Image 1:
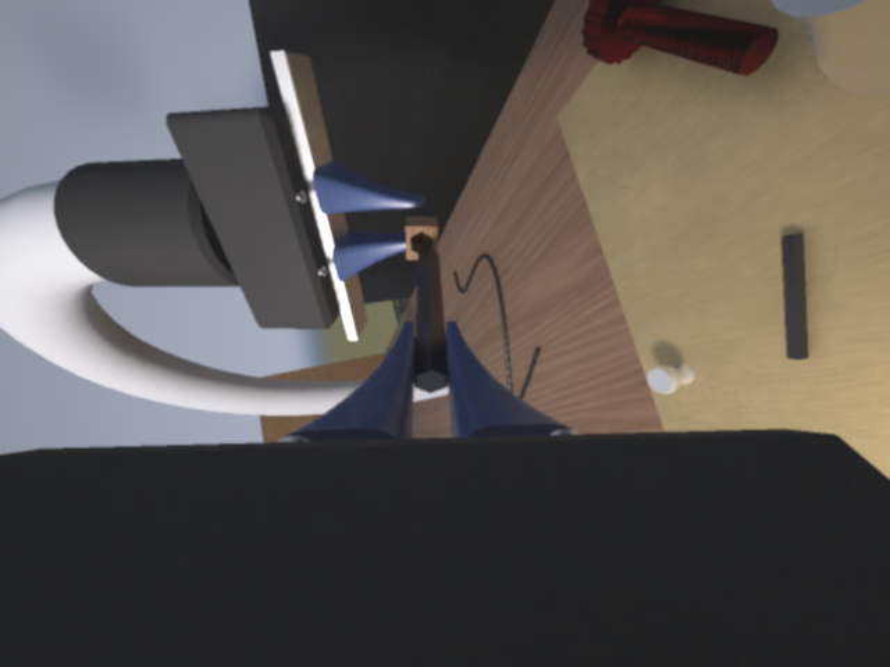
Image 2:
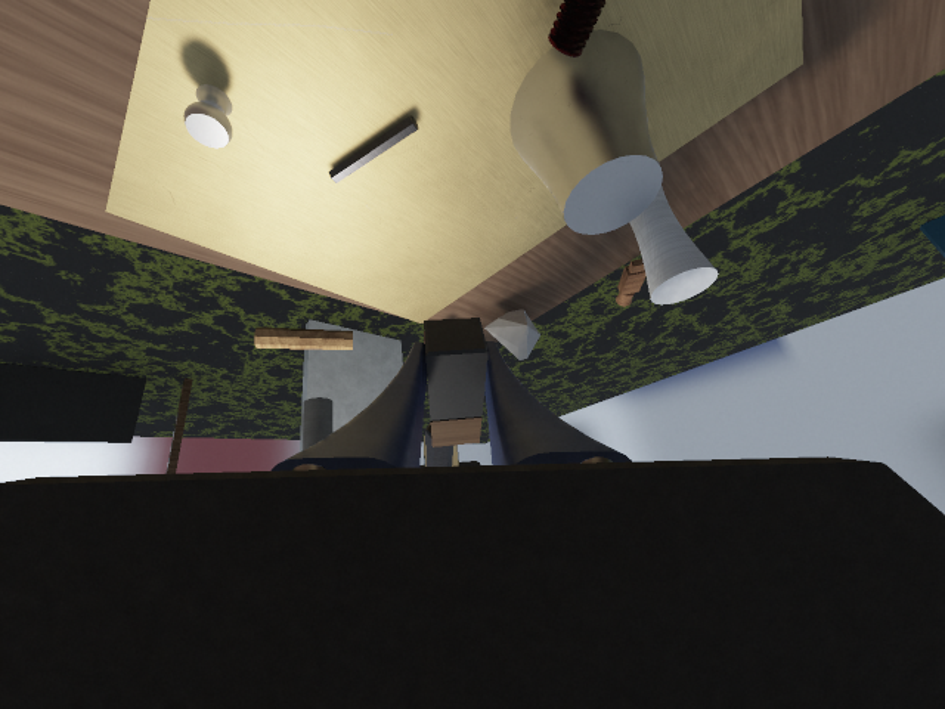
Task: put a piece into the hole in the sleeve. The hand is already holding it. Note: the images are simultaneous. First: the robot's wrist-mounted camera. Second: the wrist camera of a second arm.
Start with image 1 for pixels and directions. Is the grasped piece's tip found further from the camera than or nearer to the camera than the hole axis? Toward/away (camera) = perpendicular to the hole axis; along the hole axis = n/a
further
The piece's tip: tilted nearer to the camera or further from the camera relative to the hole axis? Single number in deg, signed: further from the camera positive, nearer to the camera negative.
-2
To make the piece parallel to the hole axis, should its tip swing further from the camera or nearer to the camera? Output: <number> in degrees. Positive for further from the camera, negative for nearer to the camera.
2
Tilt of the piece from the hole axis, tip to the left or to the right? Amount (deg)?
0°
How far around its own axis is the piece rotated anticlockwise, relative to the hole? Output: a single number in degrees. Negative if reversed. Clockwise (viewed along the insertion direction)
-1
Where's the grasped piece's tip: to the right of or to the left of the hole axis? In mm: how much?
right, 3 mm
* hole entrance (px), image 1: [421, 243]
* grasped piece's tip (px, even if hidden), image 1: [428, 257]
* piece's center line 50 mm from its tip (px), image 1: [430, 332]
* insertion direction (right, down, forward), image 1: [-0.05, -0.60, 0.80]
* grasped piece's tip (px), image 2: [440, 428]
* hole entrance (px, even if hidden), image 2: [454, 427]
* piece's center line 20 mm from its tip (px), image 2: [439, 460]
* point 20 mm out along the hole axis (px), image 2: [453, 460]
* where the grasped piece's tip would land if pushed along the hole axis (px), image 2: [440, 421]
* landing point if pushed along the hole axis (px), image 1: [428, 253]
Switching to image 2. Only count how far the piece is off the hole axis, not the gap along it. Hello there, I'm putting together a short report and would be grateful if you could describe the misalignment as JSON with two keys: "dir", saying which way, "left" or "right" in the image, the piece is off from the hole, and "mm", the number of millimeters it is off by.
{"dir": "left", "mm": 4}
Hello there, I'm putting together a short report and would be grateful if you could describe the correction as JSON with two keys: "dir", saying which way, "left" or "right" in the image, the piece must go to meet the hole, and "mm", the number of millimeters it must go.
{"dir": "right", "mm": 4}
